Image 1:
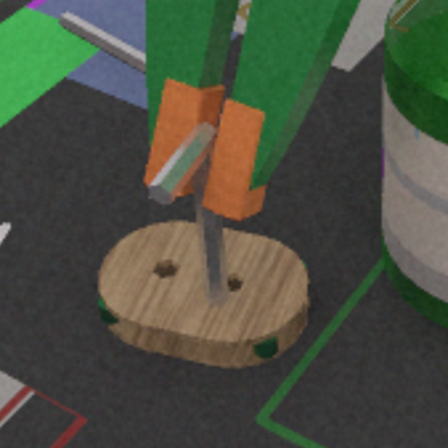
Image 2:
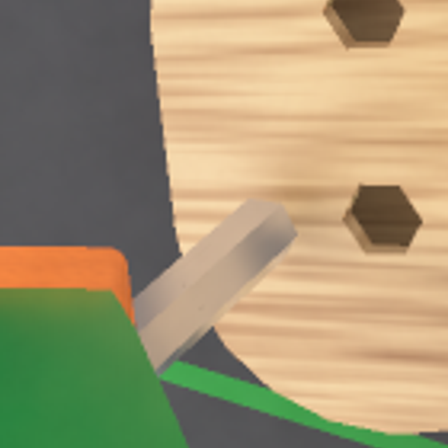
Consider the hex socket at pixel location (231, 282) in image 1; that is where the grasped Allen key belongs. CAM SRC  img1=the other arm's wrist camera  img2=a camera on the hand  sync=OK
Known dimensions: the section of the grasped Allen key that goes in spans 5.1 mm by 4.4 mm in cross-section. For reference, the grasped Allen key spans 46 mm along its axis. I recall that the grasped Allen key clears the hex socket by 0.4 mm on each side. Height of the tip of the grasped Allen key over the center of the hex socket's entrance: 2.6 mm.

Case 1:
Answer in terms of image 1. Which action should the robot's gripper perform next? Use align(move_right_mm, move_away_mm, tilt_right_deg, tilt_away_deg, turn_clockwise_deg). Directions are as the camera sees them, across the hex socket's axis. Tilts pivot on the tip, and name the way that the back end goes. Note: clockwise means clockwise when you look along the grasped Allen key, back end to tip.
align(3.2, 6.8, 0, 2, -7)
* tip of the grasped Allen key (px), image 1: (217, 299)
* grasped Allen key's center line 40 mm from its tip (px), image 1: (203, 156)
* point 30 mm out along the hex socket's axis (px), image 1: (222, 175)
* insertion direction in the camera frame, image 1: [0.01, 0.84, 0.55]
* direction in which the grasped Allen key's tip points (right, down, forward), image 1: [0.01, 0.81, 0.58]
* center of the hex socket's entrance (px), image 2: (381, 219)
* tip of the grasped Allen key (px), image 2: (266, 228)
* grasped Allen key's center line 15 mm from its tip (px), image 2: (174, 312)
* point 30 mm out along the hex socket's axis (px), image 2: (215, 395)
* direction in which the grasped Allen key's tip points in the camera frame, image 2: [0.51, -0.43, 0.74]
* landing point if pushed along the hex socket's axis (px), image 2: (280, 215)
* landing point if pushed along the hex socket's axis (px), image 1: (218, 308)
